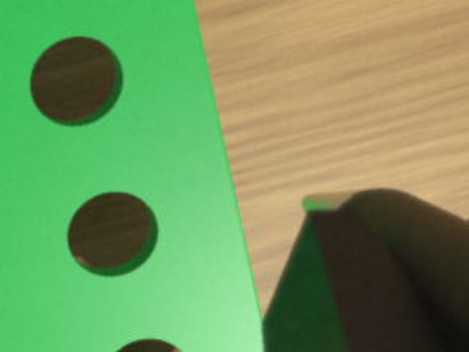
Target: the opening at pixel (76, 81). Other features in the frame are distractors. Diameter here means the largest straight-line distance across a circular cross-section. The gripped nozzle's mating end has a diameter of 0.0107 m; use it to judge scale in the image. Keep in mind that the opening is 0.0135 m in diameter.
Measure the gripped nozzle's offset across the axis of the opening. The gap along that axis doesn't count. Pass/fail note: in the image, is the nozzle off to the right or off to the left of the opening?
Off to the right
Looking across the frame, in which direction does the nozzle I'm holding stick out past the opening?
To the right.
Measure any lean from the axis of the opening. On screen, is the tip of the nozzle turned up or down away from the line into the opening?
down
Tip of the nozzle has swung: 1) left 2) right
2
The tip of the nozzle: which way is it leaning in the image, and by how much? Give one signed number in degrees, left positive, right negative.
-5°
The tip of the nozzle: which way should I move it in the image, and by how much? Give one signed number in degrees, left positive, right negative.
5°
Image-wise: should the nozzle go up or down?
Up
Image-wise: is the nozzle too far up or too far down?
Too far down
